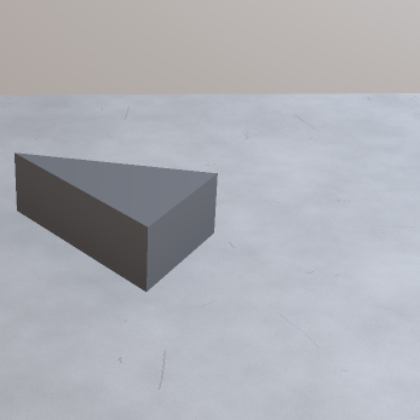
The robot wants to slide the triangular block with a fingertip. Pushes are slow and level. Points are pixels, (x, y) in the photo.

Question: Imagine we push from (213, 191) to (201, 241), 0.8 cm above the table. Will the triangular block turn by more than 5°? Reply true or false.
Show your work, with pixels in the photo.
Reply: In the photo, it goes mostly down.
The center of mass is at (124, 213). Projected to the push's height, it's at (123, 230).
The push's line passes right of the center of mass.
Pushing down, right of the center of mass, turns it clockwise.
Answer: true
